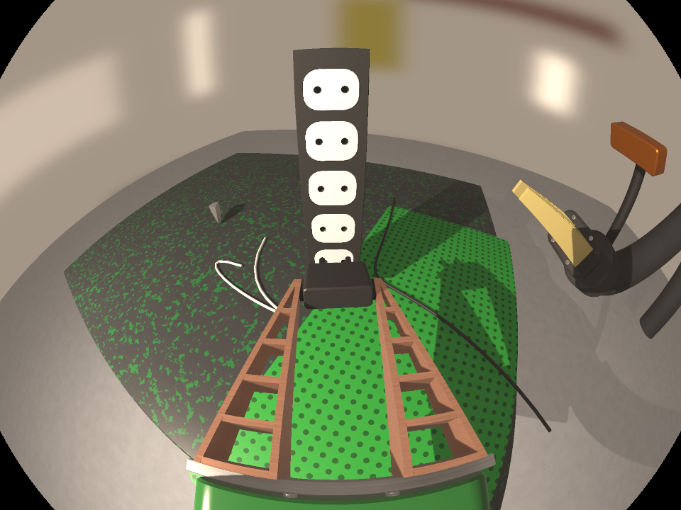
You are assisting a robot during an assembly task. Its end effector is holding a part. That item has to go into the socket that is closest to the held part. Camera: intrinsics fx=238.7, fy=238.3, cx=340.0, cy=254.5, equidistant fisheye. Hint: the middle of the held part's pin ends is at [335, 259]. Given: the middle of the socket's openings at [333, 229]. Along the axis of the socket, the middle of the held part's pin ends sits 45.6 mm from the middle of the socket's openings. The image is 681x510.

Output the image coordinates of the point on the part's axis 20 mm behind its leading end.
[336, 273]

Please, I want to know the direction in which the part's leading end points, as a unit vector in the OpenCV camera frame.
[-0.06, -0.45, 0.89]

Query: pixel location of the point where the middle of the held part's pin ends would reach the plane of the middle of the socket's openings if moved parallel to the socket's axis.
[334, 225]

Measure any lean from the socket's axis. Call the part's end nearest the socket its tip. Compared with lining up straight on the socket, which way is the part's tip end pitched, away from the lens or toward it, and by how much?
Away from the lens, 13°

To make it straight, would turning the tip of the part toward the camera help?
Yes

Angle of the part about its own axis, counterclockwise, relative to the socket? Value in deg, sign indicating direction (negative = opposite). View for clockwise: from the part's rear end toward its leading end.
0

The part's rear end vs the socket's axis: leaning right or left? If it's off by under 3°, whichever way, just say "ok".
ok

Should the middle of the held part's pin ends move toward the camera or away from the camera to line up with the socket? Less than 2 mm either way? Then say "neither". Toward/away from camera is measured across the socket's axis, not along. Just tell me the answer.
Away
